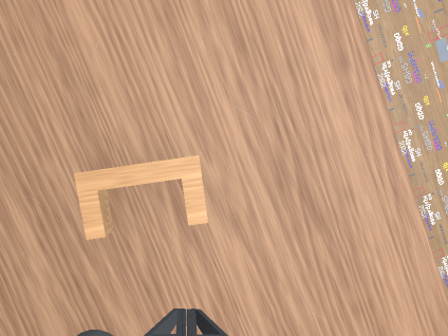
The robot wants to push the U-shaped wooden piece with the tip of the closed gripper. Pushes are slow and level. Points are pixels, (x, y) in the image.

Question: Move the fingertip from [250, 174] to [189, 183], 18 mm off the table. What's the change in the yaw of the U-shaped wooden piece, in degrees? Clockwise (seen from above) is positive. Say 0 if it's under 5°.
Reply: 0
